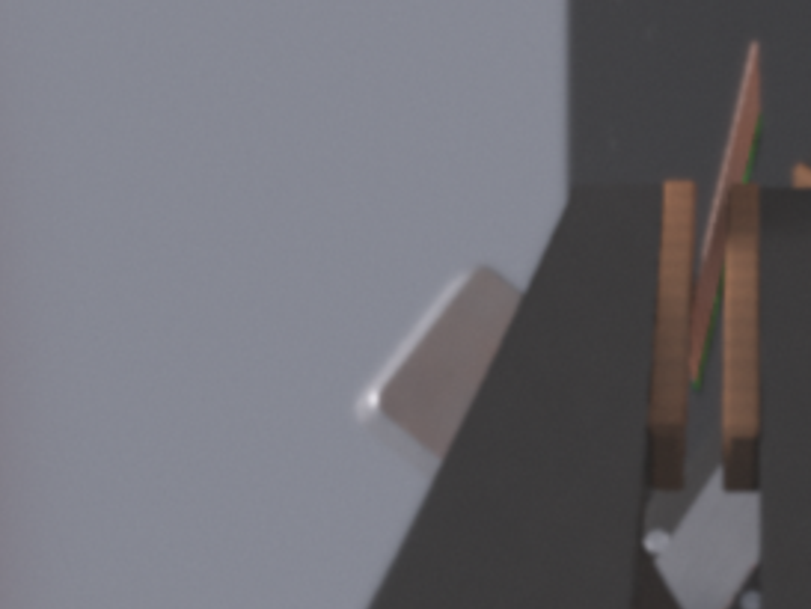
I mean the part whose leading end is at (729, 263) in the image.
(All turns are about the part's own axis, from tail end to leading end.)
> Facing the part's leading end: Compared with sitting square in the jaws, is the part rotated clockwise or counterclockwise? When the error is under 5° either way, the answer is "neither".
counterclockwise
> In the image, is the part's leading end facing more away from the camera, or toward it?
away
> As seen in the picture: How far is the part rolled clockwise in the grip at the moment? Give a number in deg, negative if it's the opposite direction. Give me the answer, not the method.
12
